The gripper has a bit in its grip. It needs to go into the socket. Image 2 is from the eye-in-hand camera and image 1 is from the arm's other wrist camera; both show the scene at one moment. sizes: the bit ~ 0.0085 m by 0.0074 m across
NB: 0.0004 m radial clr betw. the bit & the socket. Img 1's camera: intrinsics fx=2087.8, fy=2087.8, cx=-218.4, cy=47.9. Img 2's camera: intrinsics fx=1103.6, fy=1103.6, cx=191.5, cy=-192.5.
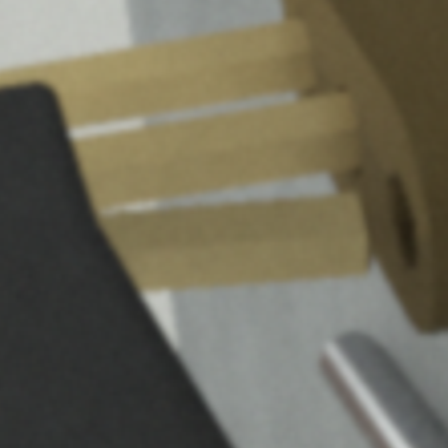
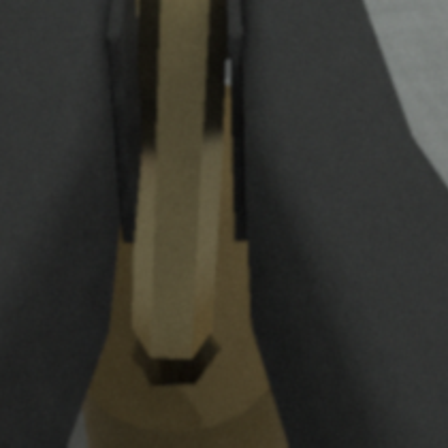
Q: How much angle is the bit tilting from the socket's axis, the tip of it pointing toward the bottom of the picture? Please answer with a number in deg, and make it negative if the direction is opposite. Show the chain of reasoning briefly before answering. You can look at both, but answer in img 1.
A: Tip at (361, 234)
10 mm back along its center line: (249, 242)
If it were straight, that would be at (250, 252)
The difference has a component of 9.7 px toward the top of the picture
At about 11.26 px/mm, that's 9.7 / 11.26 = 0.9 mm
Its tail end leans asin(0.9 / 10) = 5° that way, so its tip points toward the bottom of the picture
=> 5
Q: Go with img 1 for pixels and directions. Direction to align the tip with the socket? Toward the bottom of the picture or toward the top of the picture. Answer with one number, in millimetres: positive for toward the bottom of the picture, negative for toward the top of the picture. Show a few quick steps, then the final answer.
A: Tip at (361, 234), socket at (402, 221)
Gap along the axis ≈ 3.9 mm
Pushed straight in, it lands at (406, 226)
Its miss has a component of 6.1 px toward the bottom of the picture
Scale that way ≈ 11.29 px/mm
Offset = 6.1 / 11.29 = 0.5 mm
=> -0.5
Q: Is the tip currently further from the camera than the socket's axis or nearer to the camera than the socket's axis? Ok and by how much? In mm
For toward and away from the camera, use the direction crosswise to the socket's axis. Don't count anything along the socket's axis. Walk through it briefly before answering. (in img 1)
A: Img 1: tip at (361, 234), socket at (402, 221)
Img 2: tip at (172, 332), socket at (174, 350)
Let g be the gap along the axis, d the offset away from img 1's camera, and s the offset downward in img 1
s ≈ 0.5 mm
In img 1 it looks 3.7 mm out along the axis: 0.98 g + 0.2 d = 3.7
In img 2 it looks 1.8 mm out along the axis: 0.66 g + 0.69 d - 0.31 s = 1.8
Solving: g = 4.0 mm, d = -1.0 mm
=> nearer, 1.0 mm
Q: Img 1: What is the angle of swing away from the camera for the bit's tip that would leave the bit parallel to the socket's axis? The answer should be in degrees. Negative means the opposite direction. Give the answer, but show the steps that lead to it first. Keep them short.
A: If it were straight, the bit would be seen about 80° from end-on
It's seen about 77° from end-on
Its tail end leans 80 - 77 = 3° nearer to the camera, so its tip points further from the camera
=> -3
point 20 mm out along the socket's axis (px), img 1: (180, 257)
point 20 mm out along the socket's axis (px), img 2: (161, 208)
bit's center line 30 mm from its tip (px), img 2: (180, 103)
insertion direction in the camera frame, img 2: [0.06, 0.92, 0.39]
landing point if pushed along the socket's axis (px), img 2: (174, 358)
